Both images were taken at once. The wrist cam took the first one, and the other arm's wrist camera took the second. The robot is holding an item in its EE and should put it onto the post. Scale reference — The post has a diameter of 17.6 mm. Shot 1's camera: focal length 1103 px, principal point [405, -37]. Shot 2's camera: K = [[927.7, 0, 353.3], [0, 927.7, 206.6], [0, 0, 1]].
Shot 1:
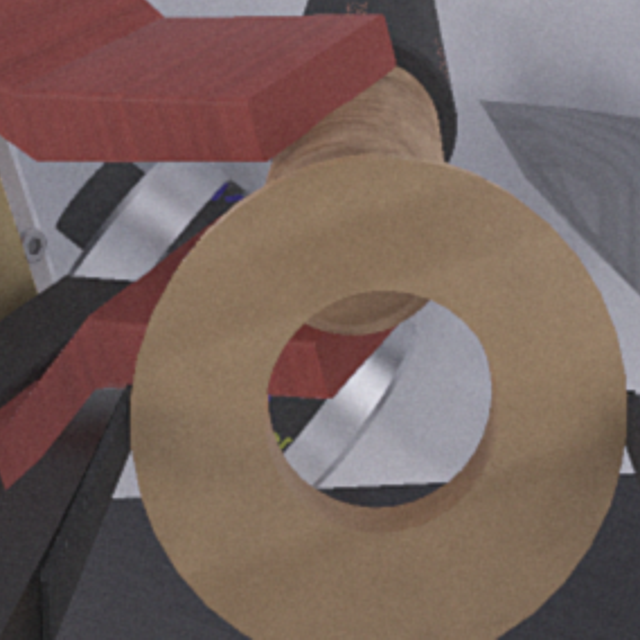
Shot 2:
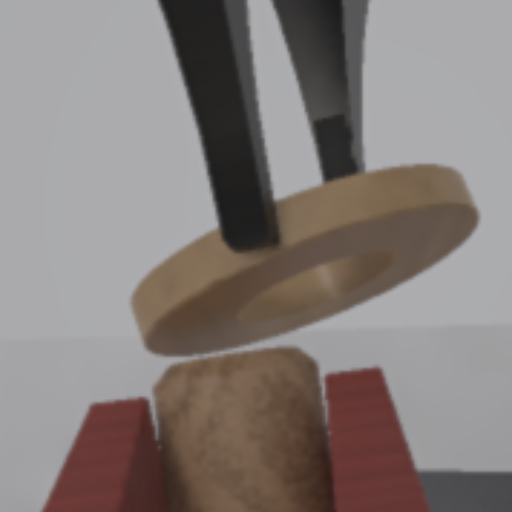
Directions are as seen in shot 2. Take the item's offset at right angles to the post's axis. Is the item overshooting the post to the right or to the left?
right
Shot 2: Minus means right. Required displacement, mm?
9.9 mm
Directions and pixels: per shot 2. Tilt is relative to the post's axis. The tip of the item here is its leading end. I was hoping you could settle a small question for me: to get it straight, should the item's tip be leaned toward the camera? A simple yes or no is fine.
No
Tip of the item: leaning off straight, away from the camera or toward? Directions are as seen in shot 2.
Toward
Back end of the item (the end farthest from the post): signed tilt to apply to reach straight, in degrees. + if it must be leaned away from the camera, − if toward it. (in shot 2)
-7°
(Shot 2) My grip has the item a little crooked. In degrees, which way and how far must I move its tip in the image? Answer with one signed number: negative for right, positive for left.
12°
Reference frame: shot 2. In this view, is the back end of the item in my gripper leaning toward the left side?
Yes
